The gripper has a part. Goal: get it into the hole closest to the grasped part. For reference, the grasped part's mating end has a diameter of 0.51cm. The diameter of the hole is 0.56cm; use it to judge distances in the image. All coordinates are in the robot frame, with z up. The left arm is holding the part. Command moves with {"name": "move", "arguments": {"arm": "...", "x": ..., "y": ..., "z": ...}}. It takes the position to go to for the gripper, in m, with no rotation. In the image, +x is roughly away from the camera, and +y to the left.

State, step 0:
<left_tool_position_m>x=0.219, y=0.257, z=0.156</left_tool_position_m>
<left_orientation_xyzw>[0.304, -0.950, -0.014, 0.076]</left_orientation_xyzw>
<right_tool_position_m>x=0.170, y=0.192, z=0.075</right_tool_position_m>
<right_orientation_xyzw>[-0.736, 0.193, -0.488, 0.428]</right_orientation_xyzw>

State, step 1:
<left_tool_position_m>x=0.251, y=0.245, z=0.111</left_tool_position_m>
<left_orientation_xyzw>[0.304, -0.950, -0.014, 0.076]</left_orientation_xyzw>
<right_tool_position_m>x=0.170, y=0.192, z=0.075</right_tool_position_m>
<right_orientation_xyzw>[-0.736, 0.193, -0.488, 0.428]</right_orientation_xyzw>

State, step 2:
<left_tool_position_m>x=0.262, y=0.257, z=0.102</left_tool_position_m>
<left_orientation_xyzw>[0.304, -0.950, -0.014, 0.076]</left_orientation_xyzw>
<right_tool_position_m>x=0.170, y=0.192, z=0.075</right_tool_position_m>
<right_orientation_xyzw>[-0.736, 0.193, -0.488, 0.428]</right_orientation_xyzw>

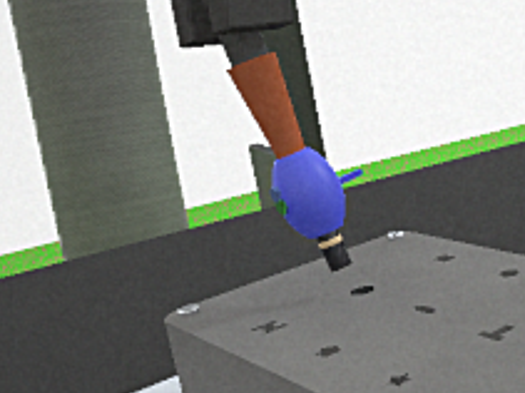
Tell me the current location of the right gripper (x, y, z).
x=0.170, y=0.192, z=0.075
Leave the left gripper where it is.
{"name": "move", "arguments": {"arm": "left", "x": 0.262, "y": 0.257, "z": 0.102}}
